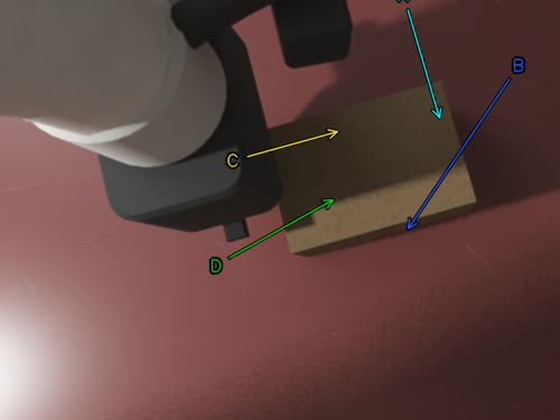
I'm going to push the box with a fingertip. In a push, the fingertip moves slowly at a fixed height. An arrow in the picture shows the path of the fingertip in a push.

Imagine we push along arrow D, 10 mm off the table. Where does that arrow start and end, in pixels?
From (229, 257) to (332, 200)

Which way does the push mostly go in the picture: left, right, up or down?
right

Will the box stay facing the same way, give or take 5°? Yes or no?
Yes
